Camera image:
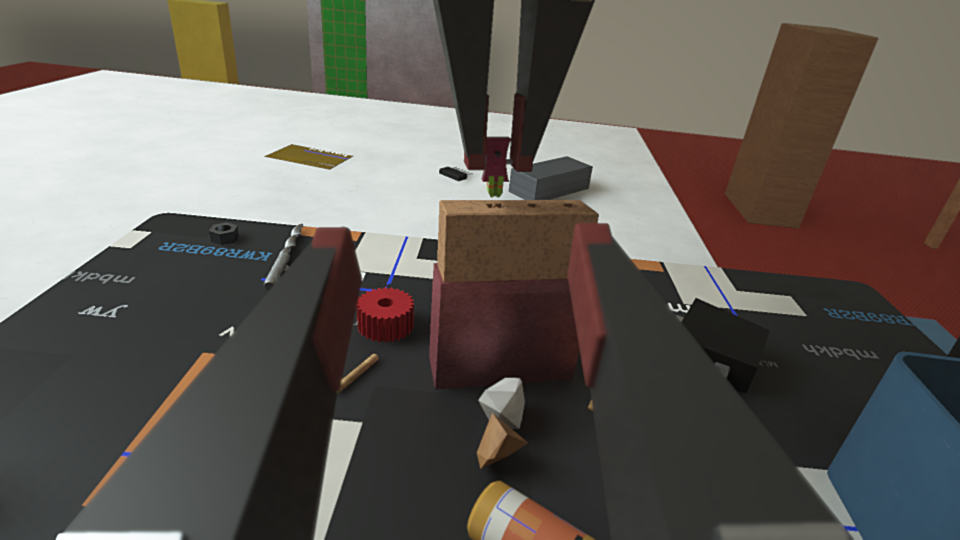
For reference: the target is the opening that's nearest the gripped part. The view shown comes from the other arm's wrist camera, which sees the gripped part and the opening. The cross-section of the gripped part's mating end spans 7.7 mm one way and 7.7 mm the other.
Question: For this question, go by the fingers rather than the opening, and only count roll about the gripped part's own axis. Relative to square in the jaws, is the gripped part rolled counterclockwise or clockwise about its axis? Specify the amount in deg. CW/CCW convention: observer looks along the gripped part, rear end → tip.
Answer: Can't tell exactly from this view: probably between 24° clockwise and 9° counterclockwise. A closer look or another angle would help.
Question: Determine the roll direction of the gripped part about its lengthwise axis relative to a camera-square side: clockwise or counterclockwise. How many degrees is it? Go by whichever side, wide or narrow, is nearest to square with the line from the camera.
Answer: Hard to tell from this view: somewhere between 3° clockwise and 30° counterclockwise. A closer look or another angle would help.
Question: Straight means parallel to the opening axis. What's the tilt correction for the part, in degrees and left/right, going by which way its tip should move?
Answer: 2° left
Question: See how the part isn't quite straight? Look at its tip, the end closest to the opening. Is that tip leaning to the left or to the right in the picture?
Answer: Right
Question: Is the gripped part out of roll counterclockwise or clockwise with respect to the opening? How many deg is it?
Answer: Hard to tell from this view: somewhere between 23° clockwise and 10° counterclockwise. A closer look or another angle would help.
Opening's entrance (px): (495, 205)
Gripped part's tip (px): (494, 196)
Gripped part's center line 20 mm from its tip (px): (495, 158)
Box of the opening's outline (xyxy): [486, 203, 505, 207]
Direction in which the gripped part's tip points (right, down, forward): [-0.02, 0.92, 0.39]
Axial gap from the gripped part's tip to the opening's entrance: 4.5 mm
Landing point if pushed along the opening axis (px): (493, 204)
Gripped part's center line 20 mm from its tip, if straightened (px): (497, 158)
